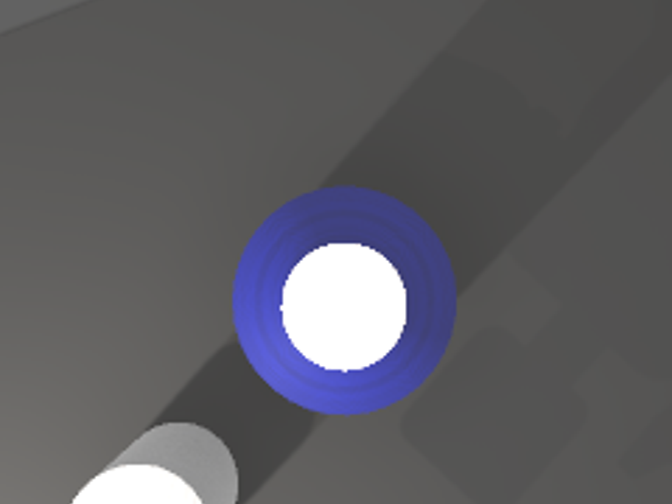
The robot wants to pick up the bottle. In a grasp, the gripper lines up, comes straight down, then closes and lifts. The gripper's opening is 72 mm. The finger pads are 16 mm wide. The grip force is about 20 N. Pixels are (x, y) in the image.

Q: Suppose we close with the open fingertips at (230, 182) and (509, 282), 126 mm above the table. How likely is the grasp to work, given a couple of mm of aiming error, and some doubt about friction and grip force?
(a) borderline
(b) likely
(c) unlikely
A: c
